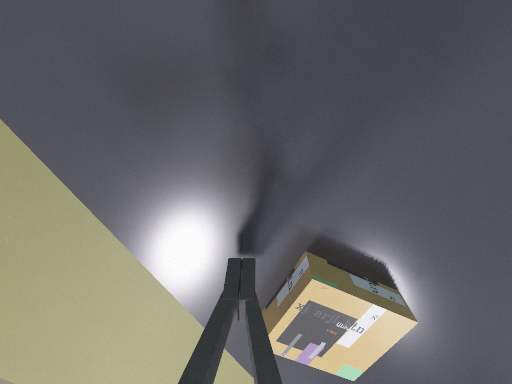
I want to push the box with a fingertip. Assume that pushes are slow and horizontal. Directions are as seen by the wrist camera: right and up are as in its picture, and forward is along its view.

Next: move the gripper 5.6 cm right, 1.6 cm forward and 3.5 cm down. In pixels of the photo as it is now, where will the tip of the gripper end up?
(327, 314)

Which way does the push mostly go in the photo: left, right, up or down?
right

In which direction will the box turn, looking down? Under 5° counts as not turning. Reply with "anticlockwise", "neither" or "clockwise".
neither
